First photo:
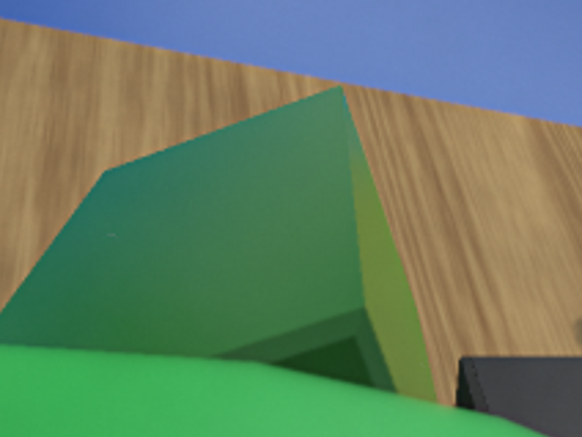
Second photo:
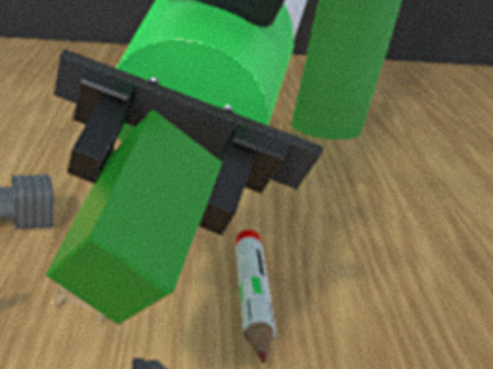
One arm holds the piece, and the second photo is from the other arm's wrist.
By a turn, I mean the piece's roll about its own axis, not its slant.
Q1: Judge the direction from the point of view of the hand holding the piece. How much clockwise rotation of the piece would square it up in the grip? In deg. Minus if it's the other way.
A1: +20
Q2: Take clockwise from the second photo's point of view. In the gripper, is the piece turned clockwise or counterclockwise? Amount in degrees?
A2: 20 degrees clockwise
